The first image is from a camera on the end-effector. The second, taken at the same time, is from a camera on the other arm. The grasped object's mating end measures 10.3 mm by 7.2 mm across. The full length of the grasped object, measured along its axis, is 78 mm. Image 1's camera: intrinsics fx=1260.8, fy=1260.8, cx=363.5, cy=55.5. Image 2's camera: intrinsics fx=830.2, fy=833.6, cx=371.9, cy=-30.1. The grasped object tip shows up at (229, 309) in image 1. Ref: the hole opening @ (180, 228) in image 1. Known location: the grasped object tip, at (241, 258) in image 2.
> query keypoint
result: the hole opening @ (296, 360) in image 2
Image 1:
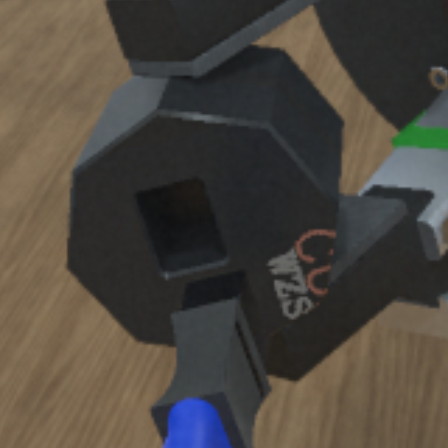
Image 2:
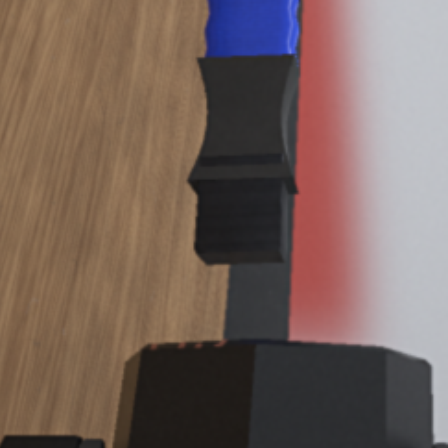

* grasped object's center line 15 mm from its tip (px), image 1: (216, 389)
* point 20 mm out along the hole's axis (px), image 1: (155, 314)
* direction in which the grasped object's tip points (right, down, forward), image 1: [-0.01, -0.39, 0.92]
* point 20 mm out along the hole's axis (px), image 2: (305, 192)
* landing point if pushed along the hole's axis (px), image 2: (232, 354)
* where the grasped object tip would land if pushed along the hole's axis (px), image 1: (237, 265)
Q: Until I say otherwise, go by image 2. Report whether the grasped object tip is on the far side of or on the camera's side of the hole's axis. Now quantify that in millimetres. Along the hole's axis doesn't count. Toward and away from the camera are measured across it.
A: 4.4 mm to the camera's side
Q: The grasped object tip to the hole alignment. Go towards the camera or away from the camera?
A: away
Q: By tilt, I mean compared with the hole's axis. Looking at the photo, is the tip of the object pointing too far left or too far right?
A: It's pointing too far right.
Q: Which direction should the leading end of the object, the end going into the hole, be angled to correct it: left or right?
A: left
